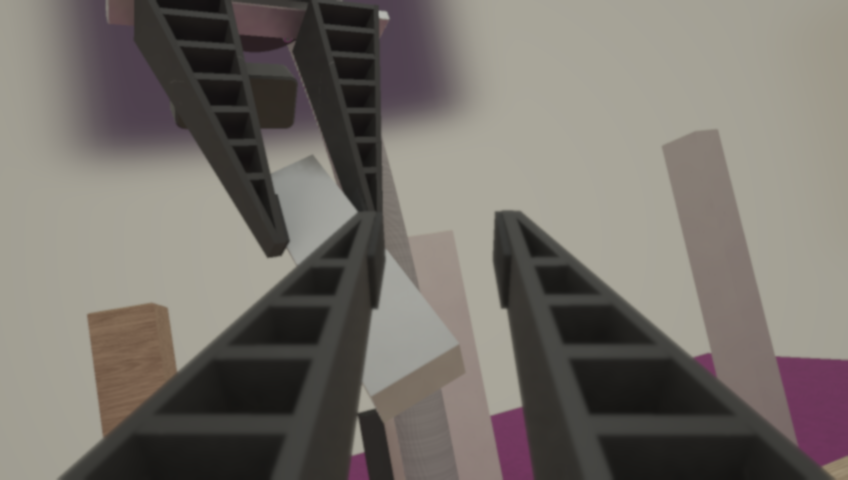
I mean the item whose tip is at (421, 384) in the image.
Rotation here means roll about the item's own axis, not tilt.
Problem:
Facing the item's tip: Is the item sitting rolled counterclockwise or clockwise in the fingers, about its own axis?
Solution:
counterclockwise

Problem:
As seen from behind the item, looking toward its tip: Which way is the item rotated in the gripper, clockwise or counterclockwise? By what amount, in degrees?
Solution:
25 degrees clockwise

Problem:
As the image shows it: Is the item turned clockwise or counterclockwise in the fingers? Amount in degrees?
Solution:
25 degrees counterclockwise

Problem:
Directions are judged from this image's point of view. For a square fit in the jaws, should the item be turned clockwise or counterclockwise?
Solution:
clockwise

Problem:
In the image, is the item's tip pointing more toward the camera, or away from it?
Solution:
toward
